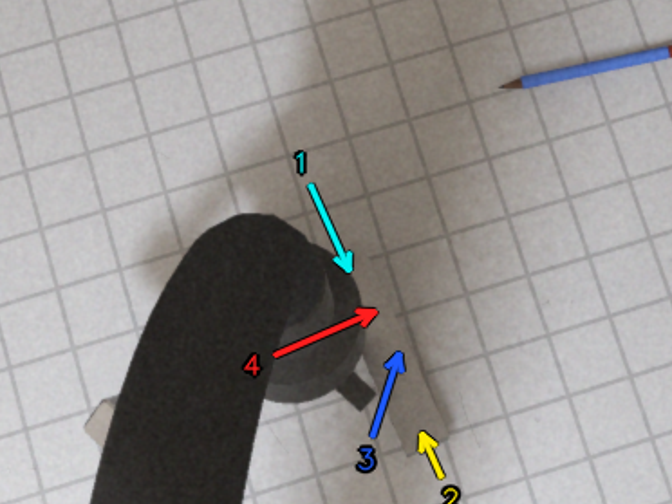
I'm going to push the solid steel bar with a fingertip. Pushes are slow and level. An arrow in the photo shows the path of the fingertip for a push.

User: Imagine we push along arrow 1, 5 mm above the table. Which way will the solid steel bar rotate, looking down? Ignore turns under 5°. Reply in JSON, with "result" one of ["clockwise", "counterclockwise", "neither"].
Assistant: {"result": "neither"}
